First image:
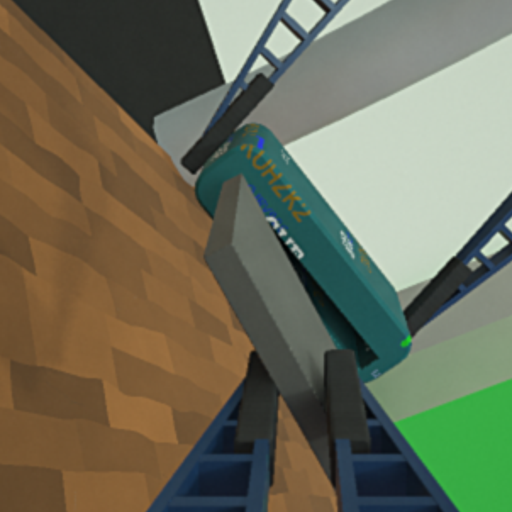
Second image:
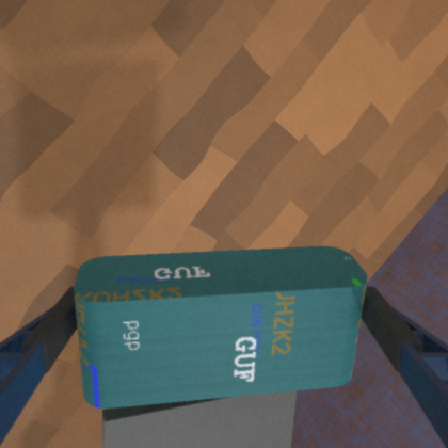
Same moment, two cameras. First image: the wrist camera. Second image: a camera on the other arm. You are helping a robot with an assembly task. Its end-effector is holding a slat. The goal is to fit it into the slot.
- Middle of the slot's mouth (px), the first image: [302, 282]
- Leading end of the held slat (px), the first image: [289, 281]
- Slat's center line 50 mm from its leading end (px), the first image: [298, 352]
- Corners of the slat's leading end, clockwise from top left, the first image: [223, 182], [241, 172], [350, 375], [333, 384]
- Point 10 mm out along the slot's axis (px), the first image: [302, 296]
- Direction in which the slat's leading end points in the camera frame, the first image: [-0.05, -0.20, 0.98]
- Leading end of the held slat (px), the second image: [205, 395]
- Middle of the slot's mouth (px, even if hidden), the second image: [225, 363]
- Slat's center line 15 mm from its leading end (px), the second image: [203, 434]
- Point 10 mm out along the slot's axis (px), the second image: [223, 389]
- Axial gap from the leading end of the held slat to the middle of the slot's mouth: 11.8 mm
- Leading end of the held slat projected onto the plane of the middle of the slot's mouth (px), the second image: [205, 365]
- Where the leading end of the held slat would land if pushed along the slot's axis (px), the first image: [289, 266]
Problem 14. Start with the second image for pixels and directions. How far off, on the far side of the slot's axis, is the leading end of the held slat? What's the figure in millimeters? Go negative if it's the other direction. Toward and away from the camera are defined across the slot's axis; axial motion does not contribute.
-1.2
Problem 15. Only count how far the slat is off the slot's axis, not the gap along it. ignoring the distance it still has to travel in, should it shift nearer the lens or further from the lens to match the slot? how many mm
further from the lens, 1.2 mm
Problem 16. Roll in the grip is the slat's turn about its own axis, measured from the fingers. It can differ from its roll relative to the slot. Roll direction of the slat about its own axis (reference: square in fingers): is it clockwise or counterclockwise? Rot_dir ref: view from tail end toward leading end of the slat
Counterclockwise
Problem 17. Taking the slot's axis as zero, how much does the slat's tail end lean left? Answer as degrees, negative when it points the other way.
1
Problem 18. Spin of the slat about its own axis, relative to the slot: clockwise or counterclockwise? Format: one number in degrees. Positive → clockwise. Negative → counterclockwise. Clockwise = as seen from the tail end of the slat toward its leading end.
10
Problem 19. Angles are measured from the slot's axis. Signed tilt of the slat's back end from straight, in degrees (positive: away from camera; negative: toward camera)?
-6°
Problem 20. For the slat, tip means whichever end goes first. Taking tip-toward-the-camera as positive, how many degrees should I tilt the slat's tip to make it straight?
6 degrees
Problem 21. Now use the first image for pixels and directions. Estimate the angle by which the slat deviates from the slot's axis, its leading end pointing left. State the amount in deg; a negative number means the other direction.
3
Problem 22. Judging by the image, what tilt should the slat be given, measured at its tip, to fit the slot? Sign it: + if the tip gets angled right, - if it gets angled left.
3°
